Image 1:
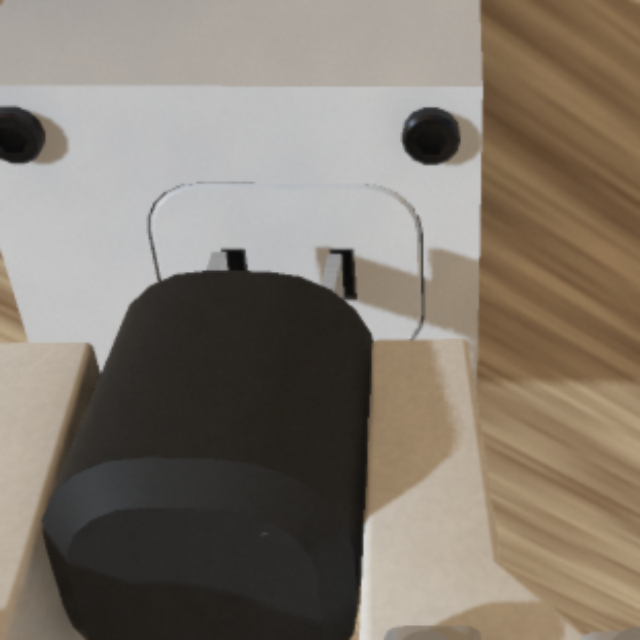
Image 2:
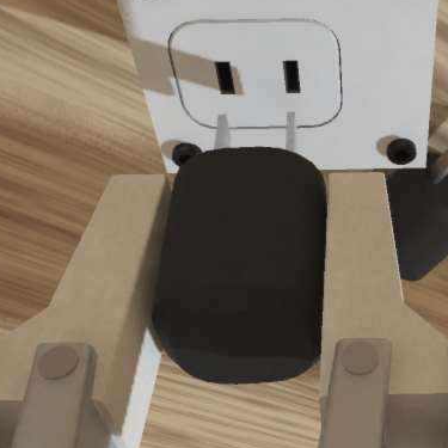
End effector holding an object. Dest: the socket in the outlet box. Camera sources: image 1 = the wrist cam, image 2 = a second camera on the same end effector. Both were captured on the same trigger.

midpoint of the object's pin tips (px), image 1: [279, 275]
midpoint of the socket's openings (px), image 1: [290, 275]
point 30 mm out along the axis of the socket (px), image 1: [260, 454]
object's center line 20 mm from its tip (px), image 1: [251, 387]
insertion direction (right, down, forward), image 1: [-0.01, -0.67, 0.74]
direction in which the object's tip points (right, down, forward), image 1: [0.02, -0.63, 0.78]
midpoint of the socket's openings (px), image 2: [258, 77]
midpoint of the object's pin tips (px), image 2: [258, 124]
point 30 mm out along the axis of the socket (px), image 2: [243, 189]
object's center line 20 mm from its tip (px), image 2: [253, 204]
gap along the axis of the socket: 7.3 mm
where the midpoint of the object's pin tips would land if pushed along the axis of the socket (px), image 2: [261, 100]
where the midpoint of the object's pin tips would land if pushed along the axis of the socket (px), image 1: [286, 237]
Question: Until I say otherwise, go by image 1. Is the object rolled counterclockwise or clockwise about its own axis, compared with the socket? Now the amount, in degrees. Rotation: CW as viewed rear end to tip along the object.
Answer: 0 degrees
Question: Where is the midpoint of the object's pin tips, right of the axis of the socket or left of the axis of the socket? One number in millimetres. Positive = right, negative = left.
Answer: -1.2
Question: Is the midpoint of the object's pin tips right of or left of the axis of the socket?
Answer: left
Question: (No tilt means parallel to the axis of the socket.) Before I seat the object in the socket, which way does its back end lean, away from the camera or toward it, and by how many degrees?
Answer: Toward the camera, by 3 degrees.
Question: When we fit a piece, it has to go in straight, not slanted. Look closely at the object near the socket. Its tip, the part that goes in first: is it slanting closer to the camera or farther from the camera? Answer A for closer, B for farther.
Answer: B
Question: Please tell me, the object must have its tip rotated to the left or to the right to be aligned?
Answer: To the left.
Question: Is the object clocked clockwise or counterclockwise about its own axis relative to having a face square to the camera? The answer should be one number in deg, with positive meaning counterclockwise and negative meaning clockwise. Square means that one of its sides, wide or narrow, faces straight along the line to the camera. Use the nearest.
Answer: +16
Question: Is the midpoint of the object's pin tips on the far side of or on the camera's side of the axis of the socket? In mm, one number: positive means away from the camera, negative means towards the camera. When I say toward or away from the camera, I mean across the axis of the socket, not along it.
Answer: -5.3
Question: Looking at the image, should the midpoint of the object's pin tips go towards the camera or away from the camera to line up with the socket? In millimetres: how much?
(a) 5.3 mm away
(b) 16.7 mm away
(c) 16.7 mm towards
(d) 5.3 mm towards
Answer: a
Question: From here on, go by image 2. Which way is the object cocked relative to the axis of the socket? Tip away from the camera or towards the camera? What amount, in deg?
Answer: 3 degrees towards
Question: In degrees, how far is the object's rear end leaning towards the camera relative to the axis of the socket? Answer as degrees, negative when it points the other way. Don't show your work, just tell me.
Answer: -3
